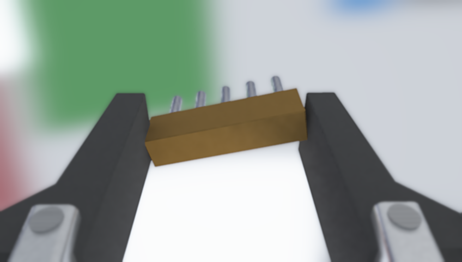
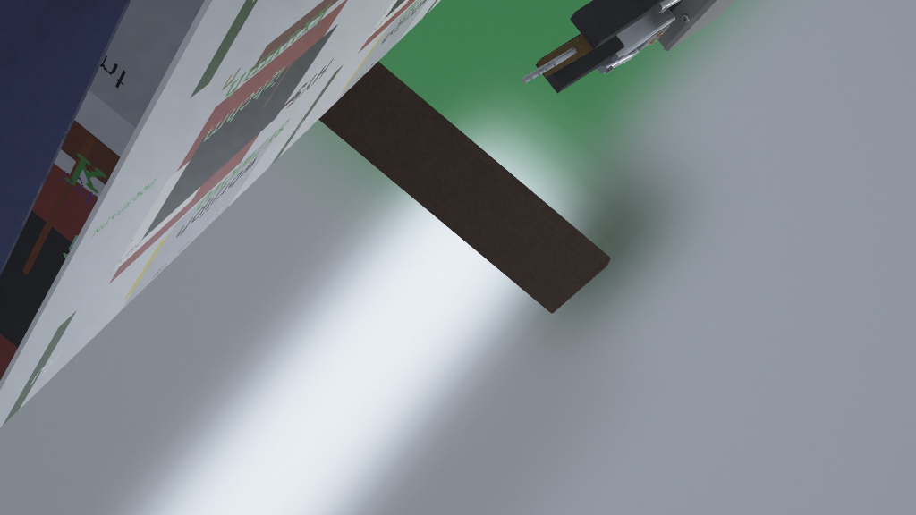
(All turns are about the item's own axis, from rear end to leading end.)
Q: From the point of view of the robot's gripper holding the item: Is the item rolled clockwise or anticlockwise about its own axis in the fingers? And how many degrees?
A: anticlockwise, 13 degrees

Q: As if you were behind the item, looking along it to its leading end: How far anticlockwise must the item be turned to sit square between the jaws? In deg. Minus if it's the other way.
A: -13

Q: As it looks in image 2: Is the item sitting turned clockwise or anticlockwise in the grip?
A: clockwise

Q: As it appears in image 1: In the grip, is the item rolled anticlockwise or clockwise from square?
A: anticlockwise
